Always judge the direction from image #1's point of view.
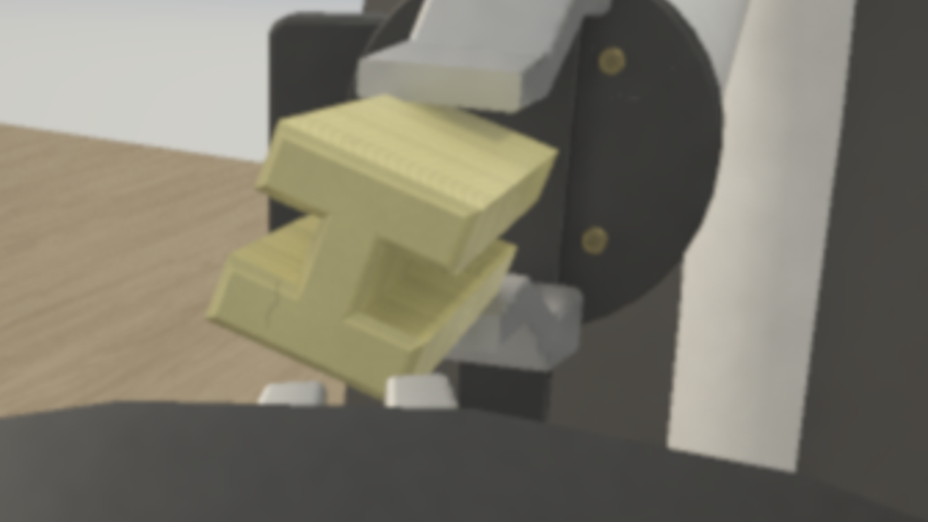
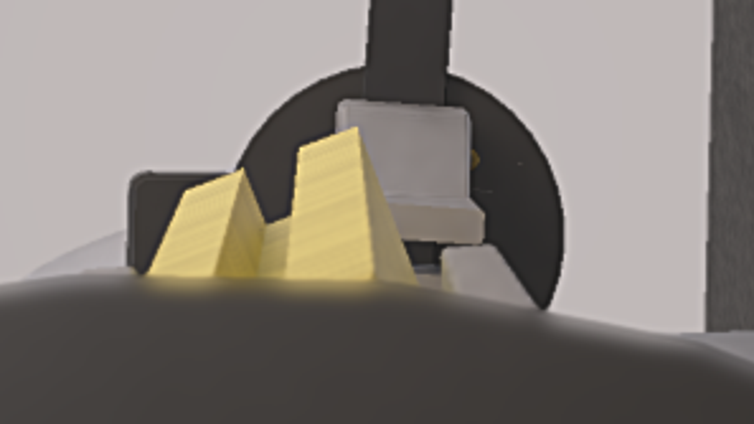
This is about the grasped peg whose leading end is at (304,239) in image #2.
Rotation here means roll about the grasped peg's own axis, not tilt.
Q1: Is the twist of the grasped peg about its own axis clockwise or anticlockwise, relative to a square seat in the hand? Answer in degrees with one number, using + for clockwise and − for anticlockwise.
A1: 17.7
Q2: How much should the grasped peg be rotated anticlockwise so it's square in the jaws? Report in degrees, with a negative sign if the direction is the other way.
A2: 17.7
